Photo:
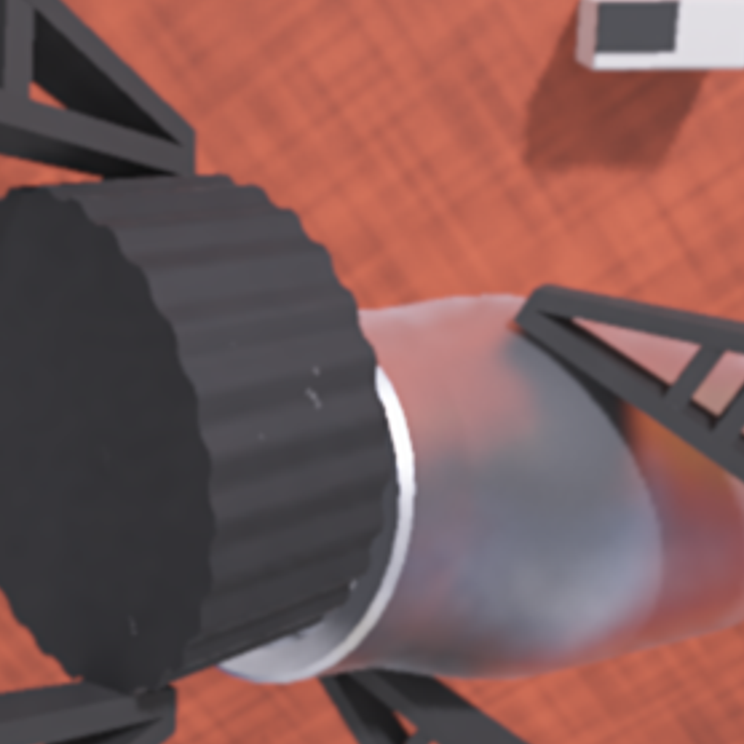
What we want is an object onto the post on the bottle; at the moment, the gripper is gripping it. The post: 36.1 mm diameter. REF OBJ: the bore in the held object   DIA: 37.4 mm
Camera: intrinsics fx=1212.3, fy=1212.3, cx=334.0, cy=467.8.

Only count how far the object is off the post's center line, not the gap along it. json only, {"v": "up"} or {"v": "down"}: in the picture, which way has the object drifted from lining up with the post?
{"v": "up"}
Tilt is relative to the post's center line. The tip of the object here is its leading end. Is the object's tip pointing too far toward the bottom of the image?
No
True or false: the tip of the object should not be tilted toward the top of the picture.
True
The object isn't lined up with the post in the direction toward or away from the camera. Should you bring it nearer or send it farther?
Farther
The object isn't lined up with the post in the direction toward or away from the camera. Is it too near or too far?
Too near
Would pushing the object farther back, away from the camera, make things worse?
No
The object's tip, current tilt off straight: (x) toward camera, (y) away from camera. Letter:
x
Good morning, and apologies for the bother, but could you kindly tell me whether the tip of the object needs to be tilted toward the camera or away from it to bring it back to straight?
Away
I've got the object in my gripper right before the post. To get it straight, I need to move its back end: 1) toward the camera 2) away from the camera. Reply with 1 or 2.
1
